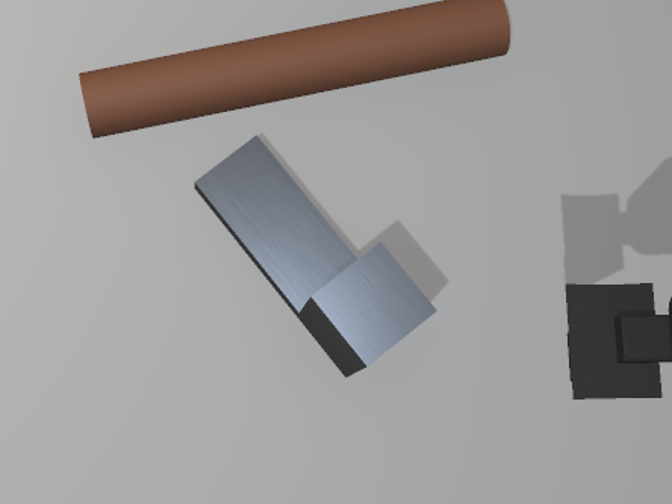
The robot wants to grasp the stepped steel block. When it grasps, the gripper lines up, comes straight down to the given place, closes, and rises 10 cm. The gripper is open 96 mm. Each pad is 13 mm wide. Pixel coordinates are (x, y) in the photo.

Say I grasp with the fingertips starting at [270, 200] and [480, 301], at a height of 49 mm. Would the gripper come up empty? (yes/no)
yes
